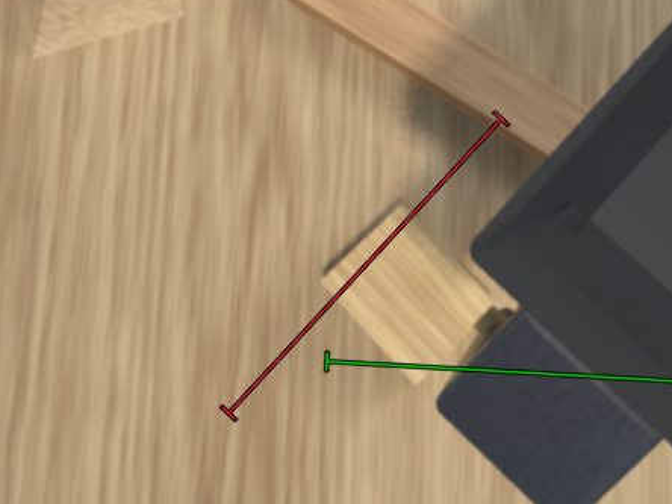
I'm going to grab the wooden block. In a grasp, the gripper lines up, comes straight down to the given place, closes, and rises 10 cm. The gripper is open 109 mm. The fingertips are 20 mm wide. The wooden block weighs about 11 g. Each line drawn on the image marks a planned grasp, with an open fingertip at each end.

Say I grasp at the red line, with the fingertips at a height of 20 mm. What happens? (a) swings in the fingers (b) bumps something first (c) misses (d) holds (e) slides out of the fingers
c
